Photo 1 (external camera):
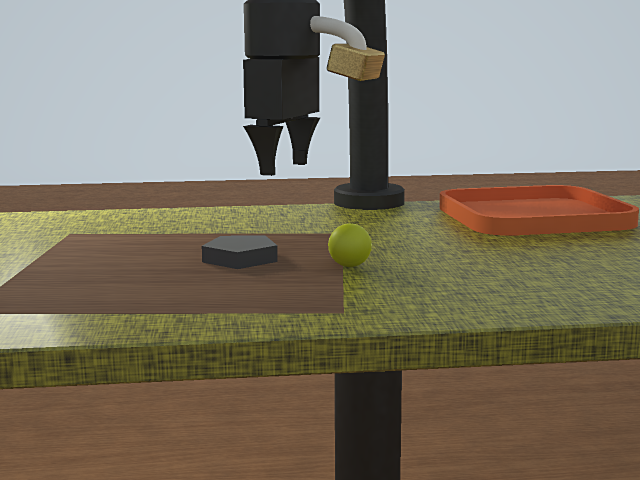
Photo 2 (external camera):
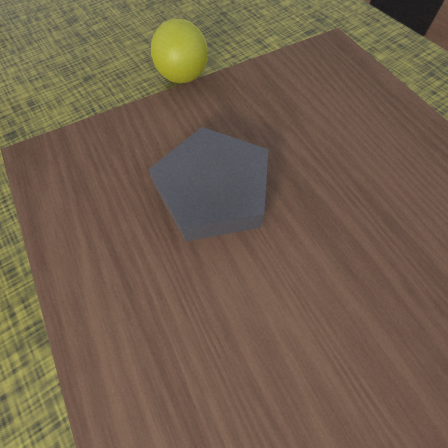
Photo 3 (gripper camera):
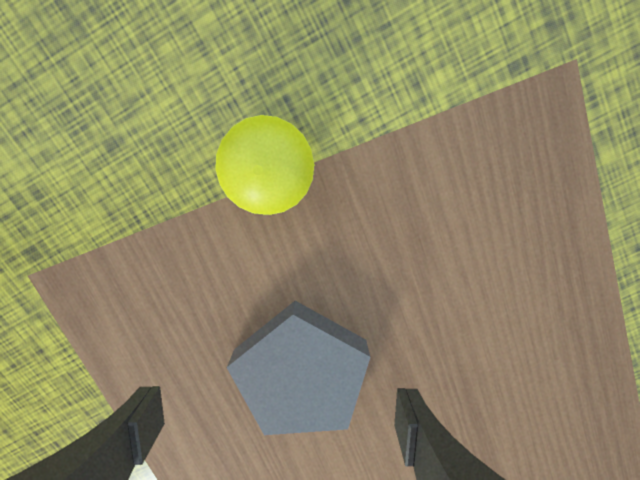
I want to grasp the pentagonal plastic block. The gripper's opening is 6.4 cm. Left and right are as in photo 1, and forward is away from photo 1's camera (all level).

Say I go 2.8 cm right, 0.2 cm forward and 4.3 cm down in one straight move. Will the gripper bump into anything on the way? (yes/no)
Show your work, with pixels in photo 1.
Path of the gripper's tip: (284, 169) to (315, 214)
Height above the table: 8.9 cm to 4.6 cm
Nothing is in the way.
Answer: no
